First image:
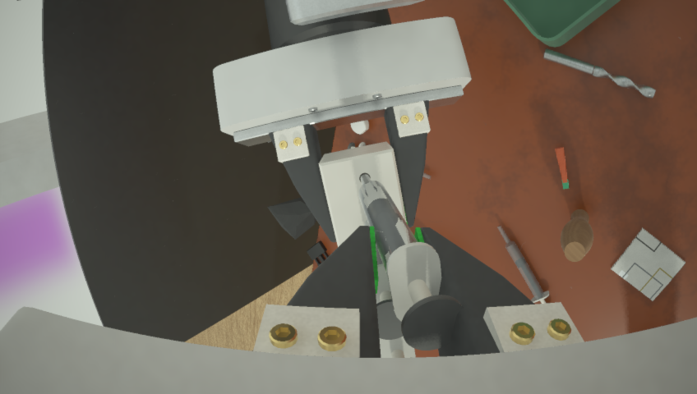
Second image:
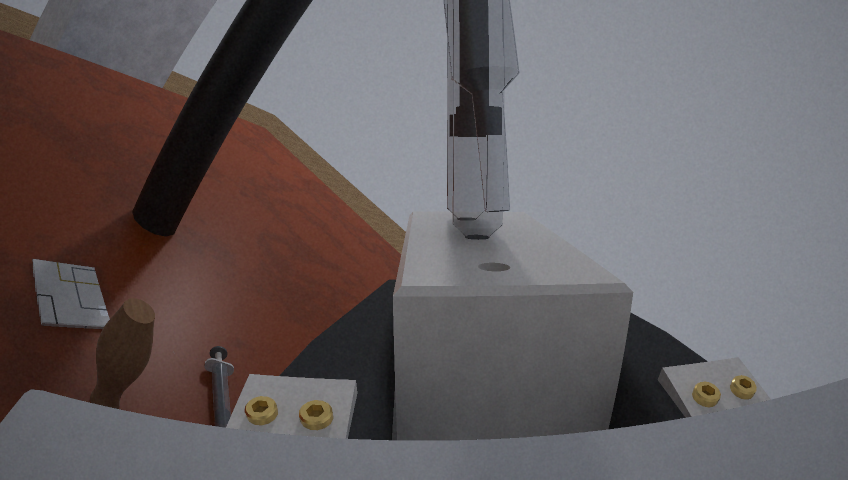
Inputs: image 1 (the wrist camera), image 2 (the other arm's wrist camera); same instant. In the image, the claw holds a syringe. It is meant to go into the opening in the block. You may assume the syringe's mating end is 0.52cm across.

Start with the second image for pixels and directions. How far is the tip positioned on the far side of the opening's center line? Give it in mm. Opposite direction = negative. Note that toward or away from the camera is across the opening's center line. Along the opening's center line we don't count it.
-2.0
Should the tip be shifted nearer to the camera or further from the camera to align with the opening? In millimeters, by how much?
further, 2.0 mm
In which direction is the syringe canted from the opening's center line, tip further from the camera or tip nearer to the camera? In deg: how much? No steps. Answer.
nearer, 5°
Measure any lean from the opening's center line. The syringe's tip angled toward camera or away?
toward
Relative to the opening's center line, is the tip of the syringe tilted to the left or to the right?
right
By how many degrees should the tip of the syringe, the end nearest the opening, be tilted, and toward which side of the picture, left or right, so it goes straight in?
6° to the left
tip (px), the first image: x=364, y=178
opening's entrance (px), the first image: x=364, y=178
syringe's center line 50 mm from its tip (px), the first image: x=384, y=218
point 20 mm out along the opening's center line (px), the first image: x=366, y=187
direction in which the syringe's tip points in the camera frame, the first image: [-0.09, -0.33, 0.94]
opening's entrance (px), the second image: x=494, y=266
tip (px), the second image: x=497, y=211
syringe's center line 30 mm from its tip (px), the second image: x=480, y=35
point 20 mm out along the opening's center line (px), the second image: x=497, y=150
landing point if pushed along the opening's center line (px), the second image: x=495, y=270
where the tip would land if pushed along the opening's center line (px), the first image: x=364, y=174
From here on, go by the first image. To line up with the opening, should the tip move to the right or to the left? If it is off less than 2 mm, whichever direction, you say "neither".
neither
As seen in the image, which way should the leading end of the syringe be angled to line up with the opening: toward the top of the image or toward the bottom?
bottom
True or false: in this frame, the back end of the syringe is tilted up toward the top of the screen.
False
